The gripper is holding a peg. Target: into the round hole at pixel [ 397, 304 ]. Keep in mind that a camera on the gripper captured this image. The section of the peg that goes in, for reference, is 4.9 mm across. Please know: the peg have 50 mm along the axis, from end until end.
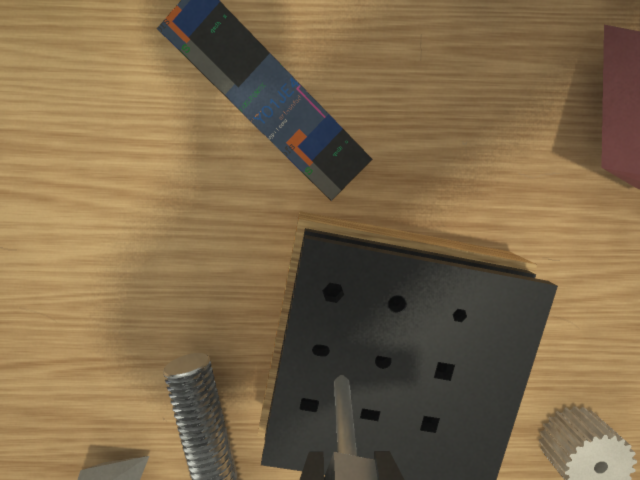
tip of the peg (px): (341, 376)
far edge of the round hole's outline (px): (399, 312)
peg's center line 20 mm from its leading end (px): (345, 424)
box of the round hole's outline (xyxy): [388, 295, 405, 312]
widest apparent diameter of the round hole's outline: 18 px
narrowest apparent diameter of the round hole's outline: 16 px
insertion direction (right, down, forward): [-0.03, -0.20, 0.98]
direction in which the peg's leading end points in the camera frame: [-0.01, -0.37, 0.93]
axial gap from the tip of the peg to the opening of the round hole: 12 mm
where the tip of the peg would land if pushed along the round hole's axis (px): (338, 358)
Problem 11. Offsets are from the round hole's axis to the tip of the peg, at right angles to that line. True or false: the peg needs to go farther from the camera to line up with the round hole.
False
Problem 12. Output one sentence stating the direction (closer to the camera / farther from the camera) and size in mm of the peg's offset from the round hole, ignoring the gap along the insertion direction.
The peg is 12 mm farther from the camera.
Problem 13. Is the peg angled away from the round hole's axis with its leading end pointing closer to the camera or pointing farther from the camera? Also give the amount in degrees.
10° closer
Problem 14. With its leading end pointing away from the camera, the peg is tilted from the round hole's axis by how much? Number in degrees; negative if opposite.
-10
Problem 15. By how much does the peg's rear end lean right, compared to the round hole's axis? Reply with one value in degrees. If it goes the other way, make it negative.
-5
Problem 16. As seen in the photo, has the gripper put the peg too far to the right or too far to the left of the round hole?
It has put it too far to the left.
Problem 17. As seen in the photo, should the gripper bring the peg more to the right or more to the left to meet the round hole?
It should bring it more to the right.
